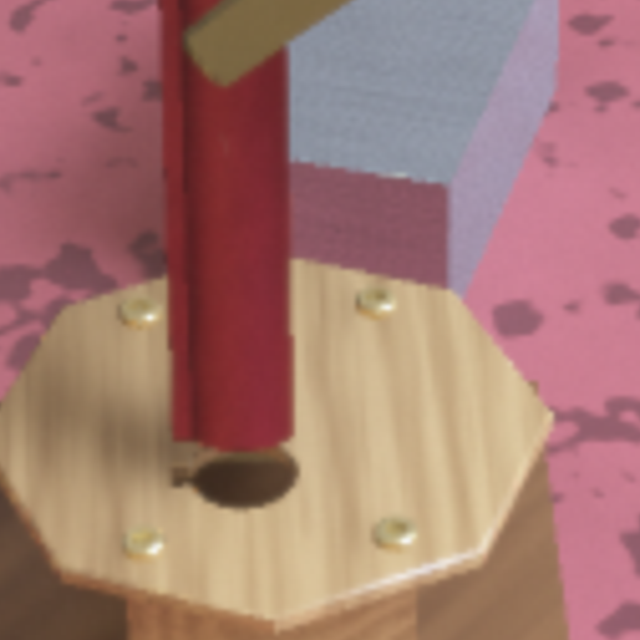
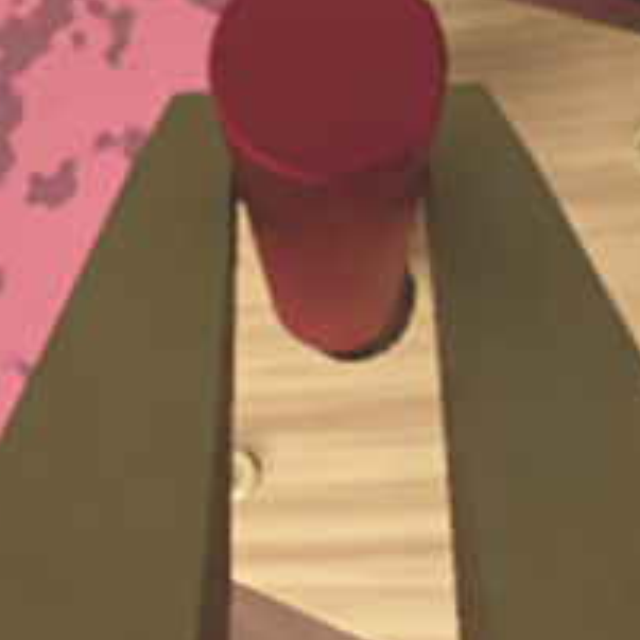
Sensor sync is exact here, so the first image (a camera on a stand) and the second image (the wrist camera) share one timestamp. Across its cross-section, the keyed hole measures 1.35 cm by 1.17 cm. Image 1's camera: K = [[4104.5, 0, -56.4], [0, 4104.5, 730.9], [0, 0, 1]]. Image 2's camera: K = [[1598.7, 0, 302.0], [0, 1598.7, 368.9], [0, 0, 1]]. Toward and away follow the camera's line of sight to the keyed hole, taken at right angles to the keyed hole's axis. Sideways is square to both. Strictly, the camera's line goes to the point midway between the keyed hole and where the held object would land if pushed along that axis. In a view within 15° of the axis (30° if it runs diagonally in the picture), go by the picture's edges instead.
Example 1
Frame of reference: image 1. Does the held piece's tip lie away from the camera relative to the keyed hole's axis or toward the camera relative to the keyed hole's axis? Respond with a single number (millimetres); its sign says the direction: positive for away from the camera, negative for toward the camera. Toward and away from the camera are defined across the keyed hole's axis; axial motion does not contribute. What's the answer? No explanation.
0.0
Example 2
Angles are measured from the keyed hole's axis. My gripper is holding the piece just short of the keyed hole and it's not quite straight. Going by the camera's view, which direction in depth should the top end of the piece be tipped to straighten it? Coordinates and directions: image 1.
Toward the camera
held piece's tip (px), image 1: (241, 435)
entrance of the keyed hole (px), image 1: (242, 472)
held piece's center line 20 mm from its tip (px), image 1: (237, 255)
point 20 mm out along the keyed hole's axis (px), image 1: (238, 327)
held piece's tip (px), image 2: (333, 288)
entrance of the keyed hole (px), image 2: (354, 297)
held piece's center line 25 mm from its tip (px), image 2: (332, 233)
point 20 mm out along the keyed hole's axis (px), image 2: (264, 260)
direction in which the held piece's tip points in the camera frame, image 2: [0.02, 0.11, 0.99]
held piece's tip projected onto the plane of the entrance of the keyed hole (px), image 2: (355, 297)
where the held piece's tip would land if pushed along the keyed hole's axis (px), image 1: (242, 472)
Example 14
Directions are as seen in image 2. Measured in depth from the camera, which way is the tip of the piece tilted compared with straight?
Away from the camera
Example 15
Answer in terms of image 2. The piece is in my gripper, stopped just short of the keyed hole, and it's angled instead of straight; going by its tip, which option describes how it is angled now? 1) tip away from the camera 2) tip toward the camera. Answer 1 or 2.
1
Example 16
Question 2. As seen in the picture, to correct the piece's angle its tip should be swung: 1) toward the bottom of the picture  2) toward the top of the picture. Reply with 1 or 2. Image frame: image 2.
2
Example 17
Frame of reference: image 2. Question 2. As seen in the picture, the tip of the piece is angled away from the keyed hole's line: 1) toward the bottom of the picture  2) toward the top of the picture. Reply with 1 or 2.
1
